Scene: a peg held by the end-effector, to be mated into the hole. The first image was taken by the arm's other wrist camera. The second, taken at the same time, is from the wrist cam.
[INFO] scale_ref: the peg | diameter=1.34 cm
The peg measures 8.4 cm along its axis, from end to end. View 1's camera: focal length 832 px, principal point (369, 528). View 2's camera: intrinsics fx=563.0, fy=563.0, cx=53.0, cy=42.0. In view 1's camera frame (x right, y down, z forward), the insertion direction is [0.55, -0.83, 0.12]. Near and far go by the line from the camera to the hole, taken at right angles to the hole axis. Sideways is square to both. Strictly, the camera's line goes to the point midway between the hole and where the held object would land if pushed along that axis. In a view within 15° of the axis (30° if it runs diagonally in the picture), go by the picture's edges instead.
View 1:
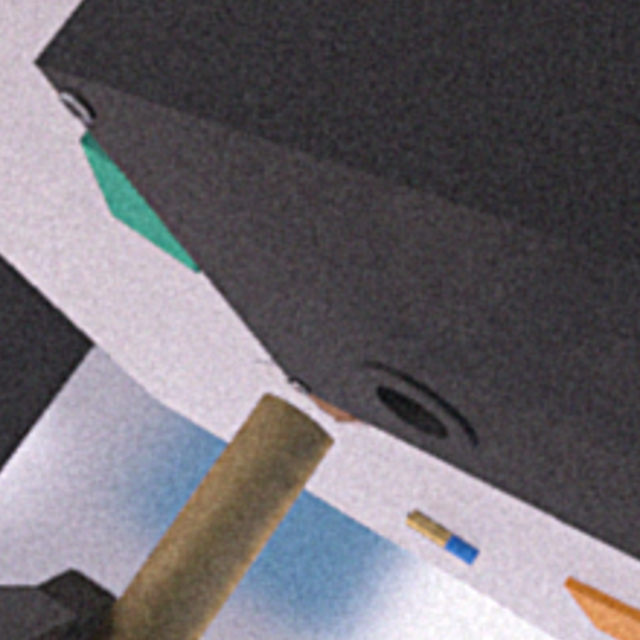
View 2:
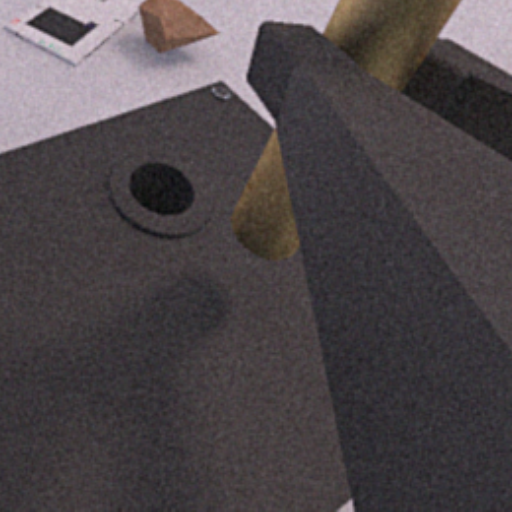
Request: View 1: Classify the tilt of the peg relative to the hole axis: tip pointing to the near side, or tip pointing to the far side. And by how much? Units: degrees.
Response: Far side, 2°
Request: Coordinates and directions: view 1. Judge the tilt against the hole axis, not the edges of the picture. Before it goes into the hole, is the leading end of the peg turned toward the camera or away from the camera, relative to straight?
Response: away
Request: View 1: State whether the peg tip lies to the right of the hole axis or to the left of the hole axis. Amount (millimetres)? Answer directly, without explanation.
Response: Left, 15.2 mm
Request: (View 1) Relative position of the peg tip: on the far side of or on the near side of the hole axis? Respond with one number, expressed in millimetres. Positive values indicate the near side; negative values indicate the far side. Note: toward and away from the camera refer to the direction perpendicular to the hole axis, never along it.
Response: +22.4
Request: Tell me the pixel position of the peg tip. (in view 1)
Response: (298, 419)
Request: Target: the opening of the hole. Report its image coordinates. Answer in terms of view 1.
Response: (411, 413)
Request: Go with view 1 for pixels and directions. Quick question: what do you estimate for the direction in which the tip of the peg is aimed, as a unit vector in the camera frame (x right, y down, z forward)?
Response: [0.55, -0.82, 0.15]
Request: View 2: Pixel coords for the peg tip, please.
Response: (264, 230)
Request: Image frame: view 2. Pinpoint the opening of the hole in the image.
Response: (161, 187)
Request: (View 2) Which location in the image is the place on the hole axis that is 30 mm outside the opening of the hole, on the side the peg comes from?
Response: (190, 100)
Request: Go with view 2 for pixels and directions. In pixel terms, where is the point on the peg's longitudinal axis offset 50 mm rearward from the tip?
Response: (375, 37)
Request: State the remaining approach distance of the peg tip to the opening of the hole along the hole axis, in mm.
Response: 17.2 mm
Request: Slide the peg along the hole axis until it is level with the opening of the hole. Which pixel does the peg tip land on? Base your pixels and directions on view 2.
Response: (239, 276)
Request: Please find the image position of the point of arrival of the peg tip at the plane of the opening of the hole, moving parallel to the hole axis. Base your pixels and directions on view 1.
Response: (359, 331)
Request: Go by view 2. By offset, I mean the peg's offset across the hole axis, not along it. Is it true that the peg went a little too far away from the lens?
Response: No
